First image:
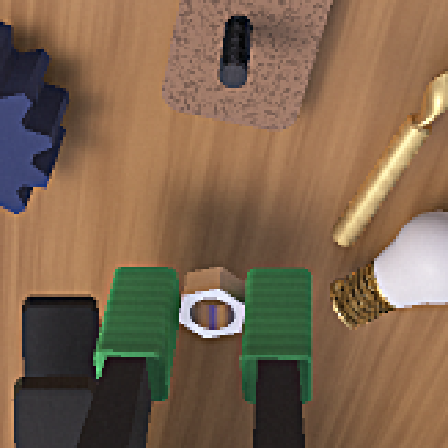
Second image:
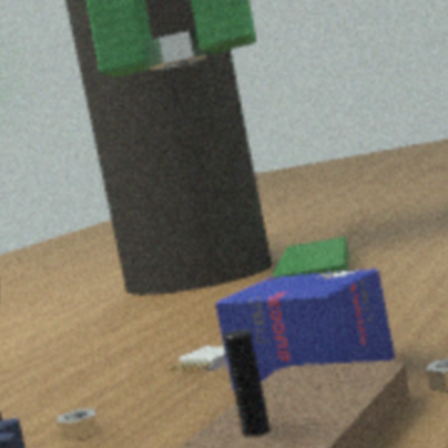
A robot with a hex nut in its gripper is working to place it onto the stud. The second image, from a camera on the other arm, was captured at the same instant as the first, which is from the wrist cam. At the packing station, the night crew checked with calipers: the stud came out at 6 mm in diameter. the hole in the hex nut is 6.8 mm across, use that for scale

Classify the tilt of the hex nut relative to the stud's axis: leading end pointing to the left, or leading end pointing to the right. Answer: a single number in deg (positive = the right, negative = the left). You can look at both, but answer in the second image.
0
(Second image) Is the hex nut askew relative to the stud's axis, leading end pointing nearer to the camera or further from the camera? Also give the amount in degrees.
0°
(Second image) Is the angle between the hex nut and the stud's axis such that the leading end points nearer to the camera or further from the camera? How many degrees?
0°
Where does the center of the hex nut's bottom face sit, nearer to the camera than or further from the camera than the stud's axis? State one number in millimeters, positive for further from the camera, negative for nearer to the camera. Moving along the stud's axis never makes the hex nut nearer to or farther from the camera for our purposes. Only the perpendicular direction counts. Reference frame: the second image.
-4.7
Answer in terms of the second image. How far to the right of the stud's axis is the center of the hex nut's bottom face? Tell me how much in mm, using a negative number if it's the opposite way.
-0.9
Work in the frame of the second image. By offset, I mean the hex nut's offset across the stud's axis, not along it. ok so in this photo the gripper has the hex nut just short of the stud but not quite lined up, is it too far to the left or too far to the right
too far to the left
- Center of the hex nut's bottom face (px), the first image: [214, 290]
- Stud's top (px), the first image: [232, 76]
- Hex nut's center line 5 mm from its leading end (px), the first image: [212, 313]
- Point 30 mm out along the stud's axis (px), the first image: [222, 169]
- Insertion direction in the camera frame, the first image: [0.00, -0.57, 0.82]
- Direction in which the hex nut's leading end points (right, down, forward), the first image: [0.00, -0.57, 0.82]
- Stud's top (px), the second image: [236, 333]
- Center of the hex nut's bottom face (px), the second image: [177, 64]
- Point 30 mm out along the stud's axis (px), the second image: [207, 185]
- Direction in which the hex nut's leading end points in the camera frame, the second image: [0.21, 0.98, 0.06]
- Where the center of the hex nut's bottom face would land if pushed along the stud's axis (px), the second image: [233, 339]
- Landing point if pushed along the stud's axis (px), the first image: [234, 97]
